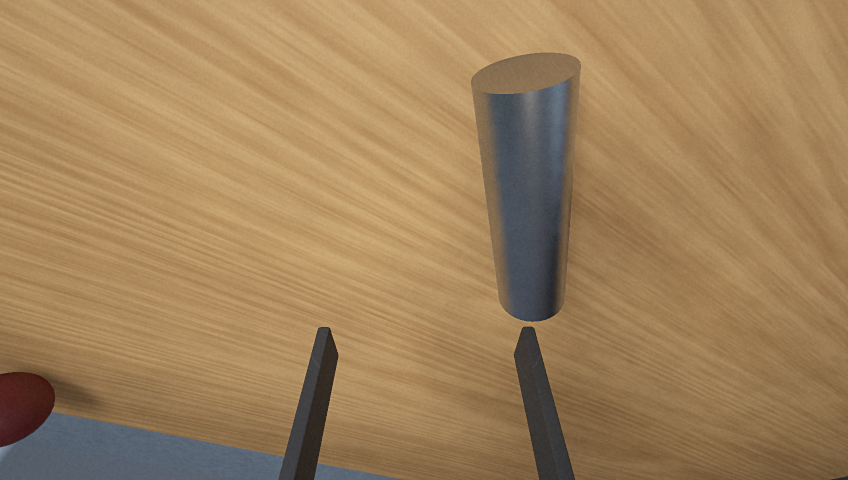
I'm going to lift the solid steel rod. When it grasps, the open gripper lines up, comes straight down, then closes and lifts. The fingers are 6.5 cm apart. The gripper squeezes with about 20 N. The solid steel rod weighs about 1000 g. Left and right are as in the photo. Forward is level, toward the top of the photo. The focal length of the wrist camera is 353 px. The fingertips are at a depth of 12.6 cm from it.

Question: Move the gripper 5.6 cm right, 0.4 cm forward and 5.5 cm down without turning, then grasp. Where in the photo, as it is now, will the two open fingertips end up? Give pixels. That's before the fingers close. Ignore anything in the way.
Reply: [475, 231] and [615, 231]

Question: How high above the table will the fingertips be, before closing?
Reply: 2.4 cm

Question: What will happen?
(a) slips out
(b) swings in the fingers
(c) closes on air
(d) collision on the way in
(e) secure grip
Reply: a
